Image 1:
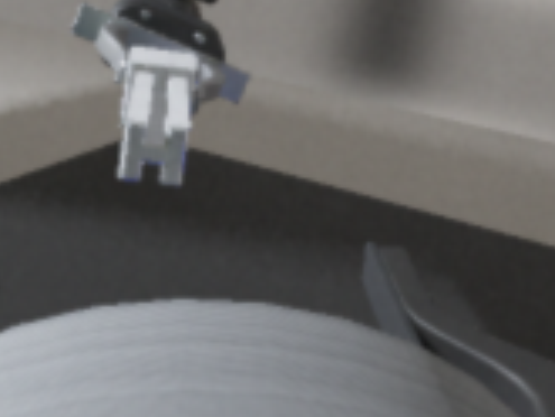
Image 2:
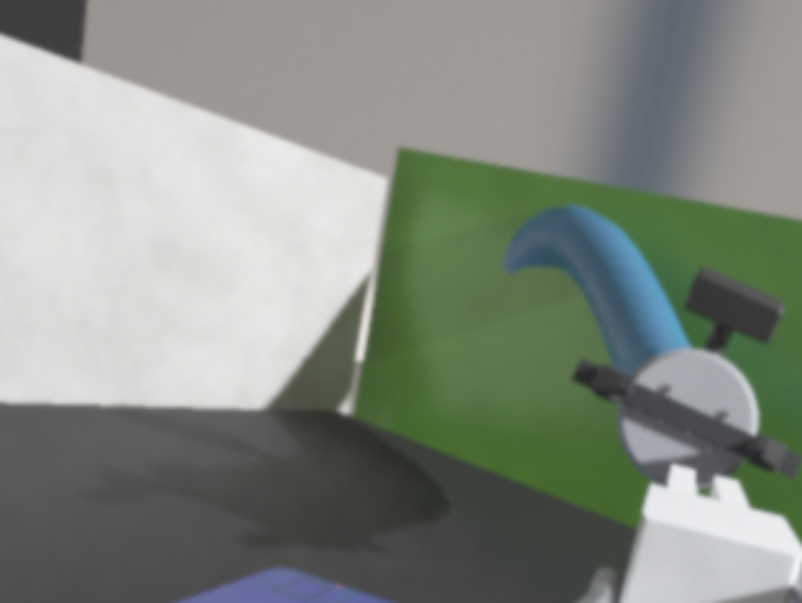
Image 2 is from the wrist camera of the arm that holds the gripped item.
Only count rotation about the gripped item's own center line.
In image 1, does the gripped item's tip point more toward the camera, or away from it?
Toward

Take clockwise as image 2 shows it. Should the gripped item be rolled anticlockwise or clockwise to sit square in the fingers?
Anticlockwise

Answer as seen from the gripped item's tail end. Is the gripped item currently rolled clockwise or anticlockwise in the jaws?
Clockwise

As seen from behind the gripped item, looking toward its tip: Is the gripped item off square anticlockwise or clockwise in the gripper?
Clockwise
